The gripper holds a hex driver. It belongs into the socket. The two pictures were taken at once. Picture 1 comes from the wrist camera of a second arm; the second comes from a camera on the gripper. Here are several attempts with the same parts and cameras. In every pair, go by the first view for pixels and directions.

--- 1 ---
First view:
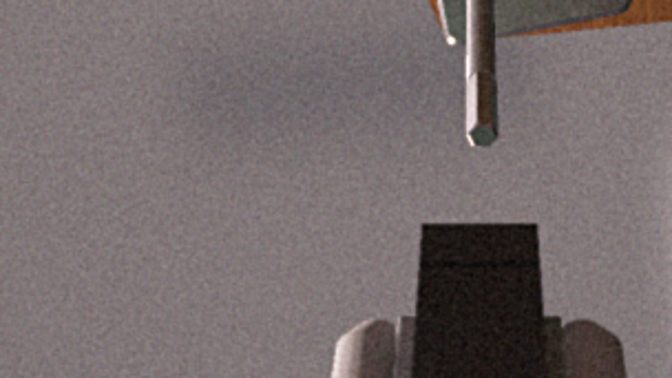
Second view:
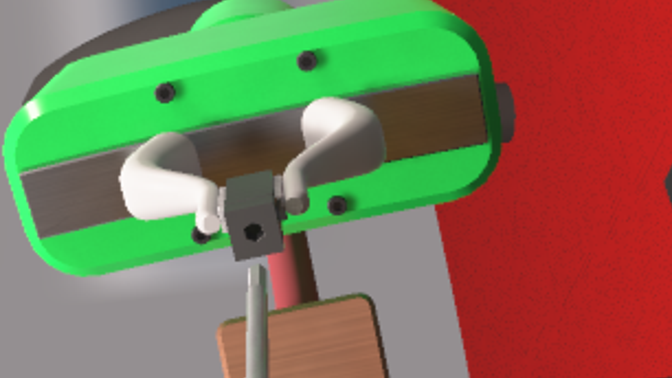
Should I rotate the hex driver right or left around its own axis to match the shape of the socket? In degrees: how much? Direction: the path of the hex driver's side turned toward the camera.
right, 23 deg
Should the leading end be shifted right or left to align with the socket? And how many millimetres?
left, 0.3 mm
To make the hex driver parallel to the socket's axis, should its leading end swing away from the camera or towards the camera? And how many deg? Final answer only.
0 deg
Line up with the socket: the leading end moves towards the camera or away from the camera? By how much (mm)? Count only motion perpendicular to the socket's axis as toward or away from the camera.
away, 1.0 mm
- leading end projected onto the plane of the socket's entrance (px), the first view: (482, 259)
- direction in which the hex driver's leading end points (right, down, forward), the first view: [0.01, 0.44, -0.90]

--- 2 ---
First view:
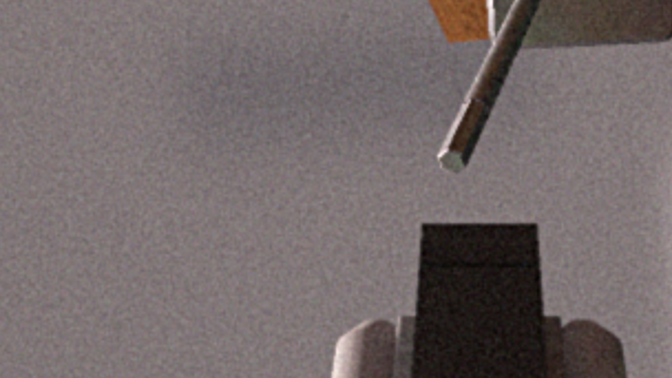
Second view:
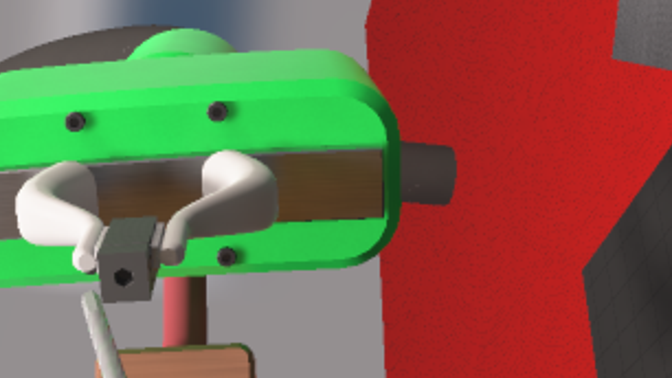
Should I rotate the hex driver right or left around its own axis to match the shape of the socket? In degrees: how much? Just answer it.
right, 17 deg
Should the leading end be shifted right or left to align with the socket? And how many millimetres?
right, 2.8 mm
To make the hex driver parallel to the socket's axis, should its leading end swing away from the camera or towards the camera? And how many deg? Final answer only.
0 deg
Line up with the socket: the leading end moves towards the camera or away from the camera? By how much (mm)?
towards, 4.1 mm
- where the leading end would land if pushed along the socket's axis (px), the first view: (446, 303)
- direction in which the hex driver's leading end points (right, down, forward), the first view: [-0.25, 0.43, -0.87]

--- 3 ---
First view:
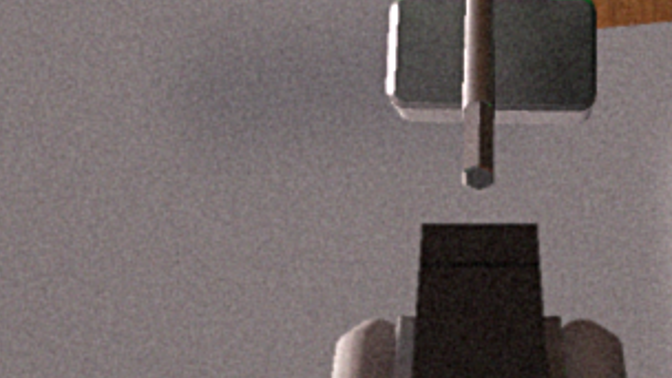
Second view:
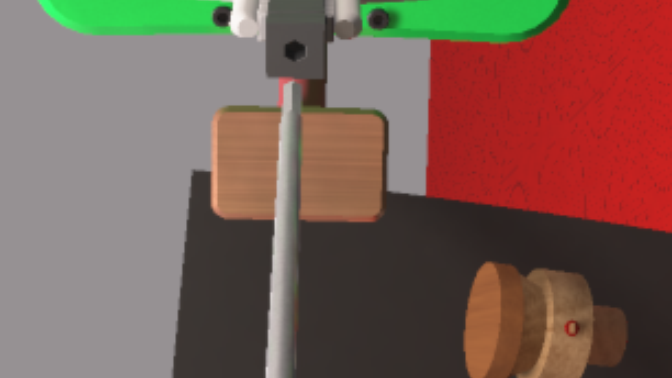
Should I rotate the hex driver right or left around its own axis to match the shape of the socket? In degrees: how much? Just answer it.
left, 1 deg
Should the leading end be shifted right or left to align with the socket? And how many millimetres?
right, 0.1 mm
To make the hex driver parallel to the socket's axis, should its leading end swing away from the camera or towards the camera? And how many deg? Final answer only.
towards, 3 deg
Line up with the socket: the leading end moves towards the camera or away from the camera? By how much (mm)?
away, 2.4 mm
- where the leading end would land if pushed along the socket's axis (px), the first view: (478, 247)
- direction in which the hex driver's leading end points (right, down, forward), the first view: [-0.01, 0.49, -0.87]

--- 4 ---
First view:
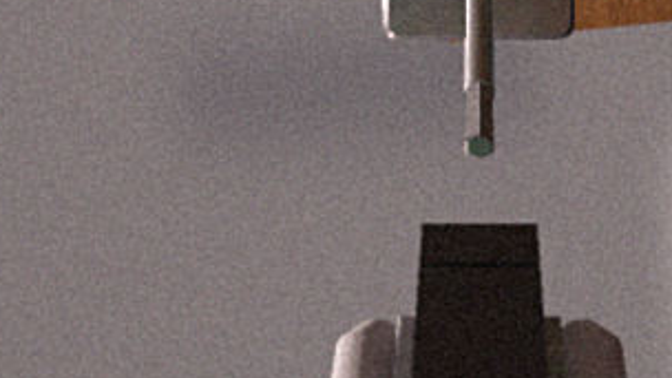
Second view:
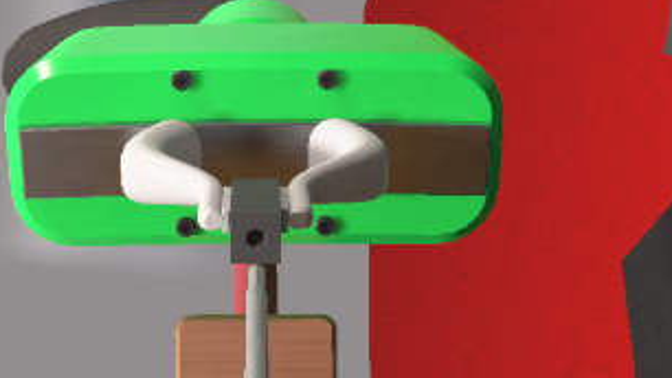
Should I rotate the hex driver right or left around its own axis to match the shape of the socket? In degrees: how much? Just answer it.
0 deg
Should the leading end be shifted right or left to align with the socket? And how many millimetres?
0.0 mm
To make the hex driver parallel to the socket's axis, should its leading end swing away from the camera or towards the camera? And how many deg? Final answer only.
0 deg
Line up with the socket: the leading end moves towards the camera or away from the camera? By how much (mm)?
0.0 mm
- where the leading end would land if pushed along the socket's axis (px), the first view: (479, 268)
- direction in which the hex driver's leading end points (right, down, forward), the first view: [0.00, 0.44, -0.90]

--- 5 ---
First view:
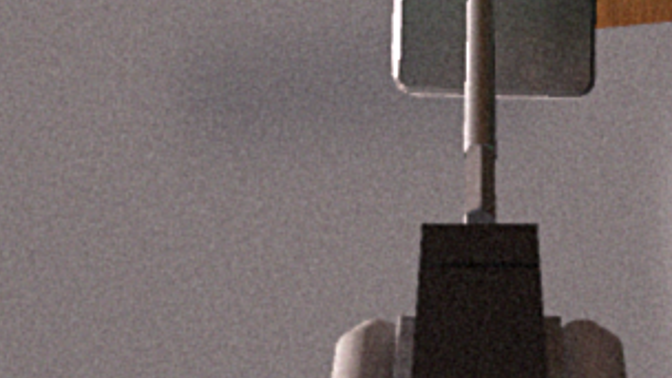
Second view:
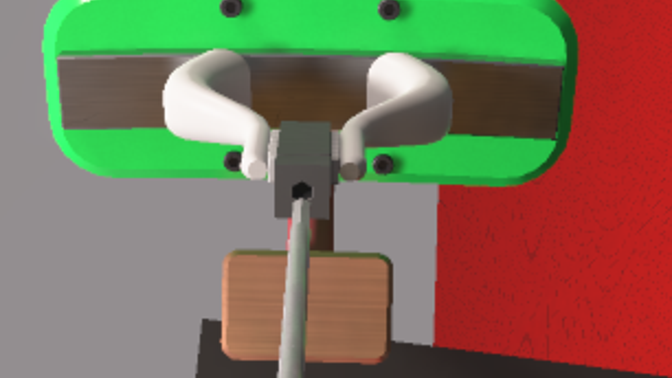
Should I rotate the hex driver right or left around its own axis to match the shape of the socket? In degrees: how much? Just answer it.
0 deg
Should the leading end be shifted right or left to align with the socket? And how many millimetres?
left, 0.1 mm
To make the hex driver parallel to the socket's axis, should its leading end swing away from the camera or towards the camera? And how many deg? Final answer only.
0 deg
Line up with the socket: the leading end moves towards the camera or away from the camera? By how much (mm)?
0.0 mm
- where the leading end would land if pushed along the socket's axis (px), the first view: (480, 268)
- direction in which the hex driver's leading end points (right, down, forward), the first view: [0.00, 0.45, -0.89]
